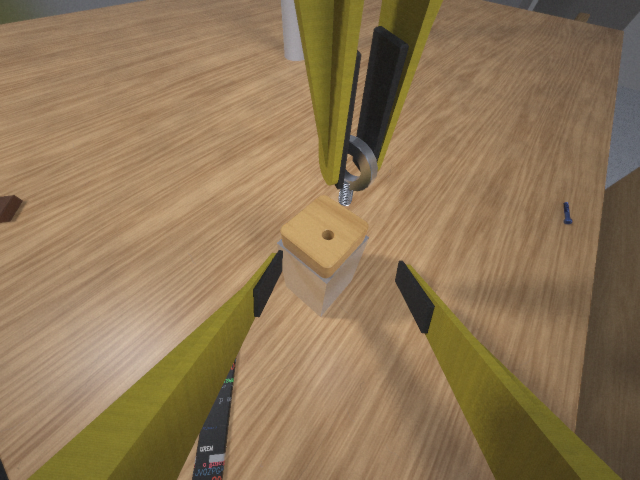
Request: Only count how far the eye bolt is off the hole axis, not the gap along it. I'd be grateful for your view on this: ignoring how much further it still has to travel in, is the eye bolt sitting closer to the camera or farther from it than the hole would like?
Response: farther
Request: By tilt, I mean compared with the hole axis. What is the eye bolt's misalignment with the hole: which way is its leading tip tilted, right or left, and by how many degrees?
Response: Right, 2 degrees
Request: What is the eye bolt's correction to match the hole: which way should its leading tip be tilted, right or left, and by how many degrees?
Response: Left, 2 degrees
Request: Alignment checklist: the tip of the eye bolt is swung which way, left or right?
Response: right
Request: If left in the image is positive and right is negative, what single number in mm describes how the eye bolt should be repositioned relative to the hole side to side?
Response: +5 mm
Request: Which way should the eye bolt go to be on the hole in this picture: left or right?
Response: left
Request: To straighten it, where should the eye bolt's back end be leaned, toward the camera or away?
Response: It should be leaned away from the camera.
